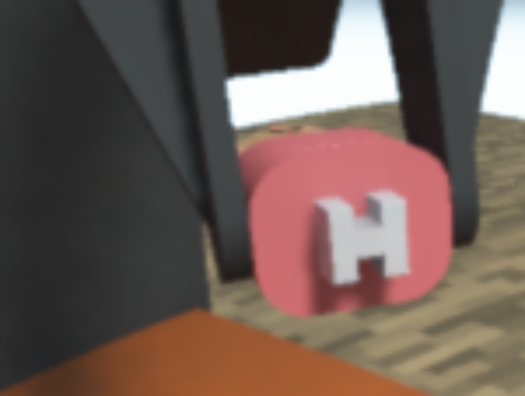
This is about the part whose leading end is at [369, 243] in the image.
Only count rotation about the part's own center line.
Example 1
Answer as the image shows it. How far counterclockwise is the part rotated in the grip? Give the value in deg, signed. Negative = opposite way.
0

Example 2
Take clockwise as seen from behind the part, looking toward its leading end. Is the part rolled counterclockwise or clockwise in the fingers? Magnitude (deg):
0 degrees
